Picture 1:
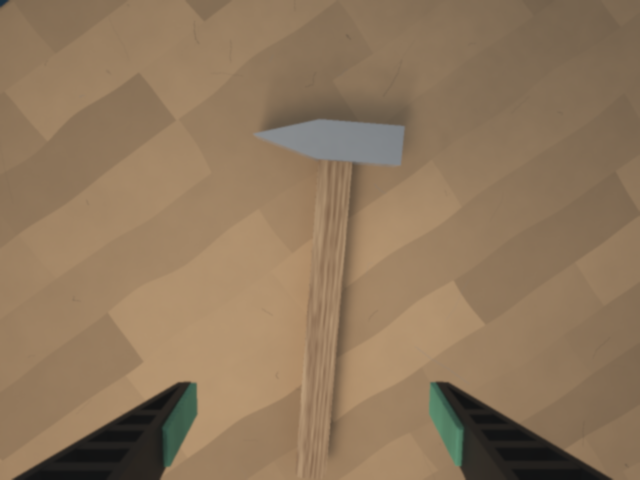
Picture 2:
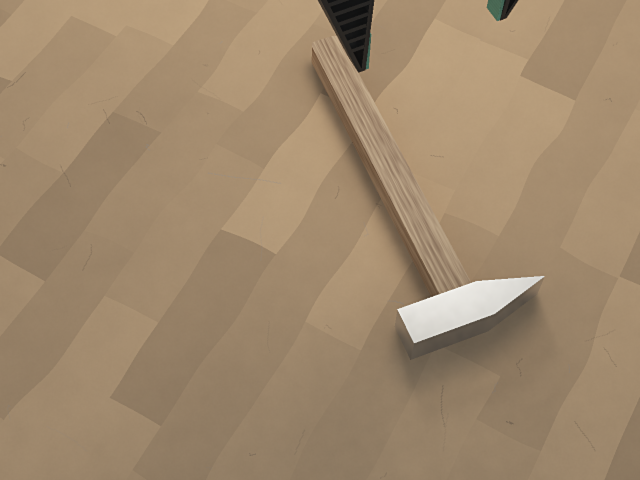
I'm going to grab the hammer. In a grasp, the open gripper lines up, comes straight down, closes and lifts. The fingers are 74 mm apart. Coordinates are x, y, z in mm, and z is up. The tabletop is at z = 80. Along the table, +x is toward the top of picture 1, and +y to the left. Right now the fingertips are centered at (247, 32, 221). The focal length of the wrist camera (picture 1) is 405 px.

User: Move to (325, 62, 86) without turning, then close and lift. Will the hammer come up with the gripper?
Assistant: No.

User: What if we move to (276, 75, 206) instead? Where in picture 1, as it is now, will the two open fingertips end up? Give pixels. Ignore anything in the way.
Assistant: (80, 297) and (294, 297)
